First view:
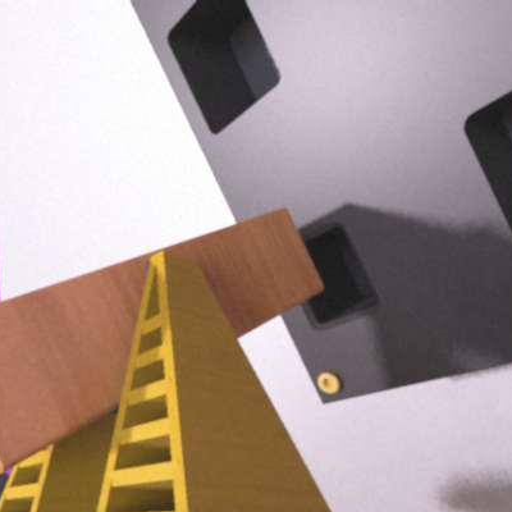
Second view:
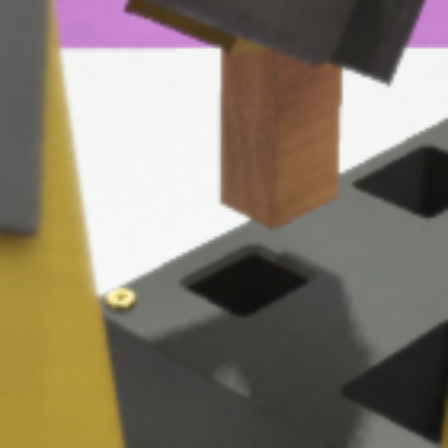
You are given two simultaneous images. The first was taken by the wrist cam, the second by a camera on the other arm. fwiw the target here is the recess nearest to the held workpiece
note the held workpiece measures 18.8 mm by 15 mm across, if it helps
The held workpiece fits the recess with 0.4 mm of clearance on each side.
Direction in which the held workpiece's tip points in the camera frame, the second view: [-0.02, 0.93, 0.36]
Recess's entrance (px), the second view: [248, 279]
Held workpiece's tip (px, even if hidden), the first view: [278, 261]
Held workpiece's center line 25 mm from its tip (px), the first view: [205, 294]
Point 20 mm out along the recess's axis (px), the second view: [249, 188]
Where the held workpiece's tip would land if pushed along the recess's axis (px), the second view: [276, 263]

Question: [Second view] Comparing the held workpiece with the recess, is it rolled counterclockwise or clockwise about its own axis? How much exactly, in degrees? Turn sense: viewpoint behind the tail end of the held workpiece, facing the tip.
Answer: 0 deg
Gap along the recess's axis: 1.4 cm
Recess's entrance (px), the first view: [326, 278]
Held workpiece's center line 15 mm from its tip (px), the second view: [280, 131]
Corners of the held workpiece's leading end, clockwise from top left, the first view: [236, 237], [286, 208], [323, 288], [270, 310]

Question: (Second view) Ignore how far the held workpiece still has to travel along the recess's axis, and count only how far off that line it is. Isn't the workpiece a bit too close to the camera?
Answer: No

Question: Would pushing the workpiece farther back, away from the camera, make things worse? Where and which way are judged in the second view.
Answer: Yes
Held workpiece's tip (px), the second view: [278, 201]
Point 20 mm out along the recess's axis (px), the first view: [280, 304]
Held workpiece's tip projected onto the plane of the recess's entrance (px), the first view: [310, 246]
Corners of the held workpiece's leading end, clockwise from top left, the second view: [219, 204], [282, 173], [336, 197], [273, 230]

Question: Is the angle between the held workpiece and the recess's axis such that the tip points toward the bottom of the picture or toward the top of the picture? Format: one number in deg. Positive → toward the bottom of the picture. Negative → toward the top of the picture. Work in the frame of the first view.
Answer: 0

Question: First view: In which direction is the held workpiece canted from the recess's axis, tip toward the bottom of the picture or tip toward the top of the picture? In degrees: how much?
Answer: 0 deg
